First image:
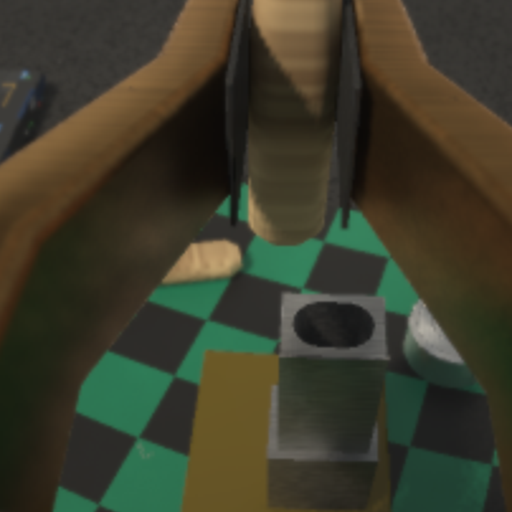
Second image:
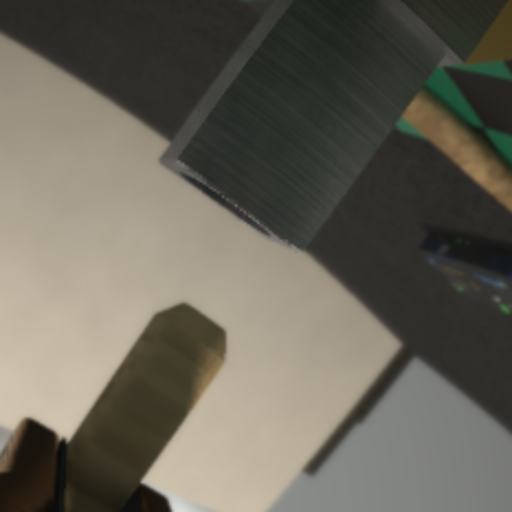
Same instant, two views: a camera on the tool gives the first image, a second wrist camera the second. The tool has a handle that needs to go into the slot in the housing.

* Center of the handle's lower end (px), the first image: (285, 233)
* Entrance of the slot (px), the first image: (333, 324)
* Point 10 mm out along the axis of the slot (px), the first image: (337, 289)
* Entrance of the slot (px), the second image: (225, 204)
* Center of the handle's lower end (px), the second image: (205, 316)
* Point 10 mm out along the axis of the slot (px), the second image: (183, 262)
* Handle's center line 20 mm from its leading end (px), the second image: (132, 422)
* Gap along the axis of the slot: 15 mm
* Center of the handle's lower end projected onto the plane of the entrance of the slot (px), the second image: (262, 237)
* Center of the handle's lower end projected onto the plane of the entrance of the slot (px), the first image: (284, 289)
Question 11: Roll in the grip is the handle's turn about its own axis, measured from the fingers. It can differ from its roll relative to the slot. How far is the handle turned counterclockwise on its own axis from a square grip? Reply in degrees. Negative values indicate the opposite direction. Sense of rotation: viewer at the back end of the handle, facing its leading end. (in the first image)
2
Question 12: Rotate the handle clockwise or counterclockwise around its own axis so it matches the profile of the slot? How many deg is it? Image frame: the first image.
4 degrees clockwise
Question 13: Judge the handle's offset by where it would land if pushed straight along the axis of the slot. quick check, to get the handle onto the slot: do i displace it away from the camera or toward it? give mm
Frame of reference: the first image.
toward the camera, 8 mm
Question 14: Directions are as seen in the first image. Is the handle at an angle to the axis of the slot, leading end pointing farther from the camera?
Yes
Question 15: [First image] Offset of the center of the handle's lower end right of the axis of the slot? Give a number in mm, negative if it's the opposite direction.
-10
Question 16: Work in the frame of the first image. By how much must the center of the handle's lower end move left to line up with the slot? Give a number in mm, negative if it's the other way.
-10
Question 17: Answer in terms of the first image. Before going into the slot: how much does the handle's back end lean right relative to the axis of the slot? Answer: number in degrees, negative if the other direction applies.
1
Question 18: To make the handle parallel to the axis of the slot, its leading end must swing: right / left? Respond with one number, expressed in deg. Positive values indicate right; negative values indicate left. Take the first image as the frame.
1
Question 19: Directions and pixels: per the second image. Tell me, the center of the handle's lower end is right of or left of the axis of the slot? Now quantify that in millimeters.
7 mm right
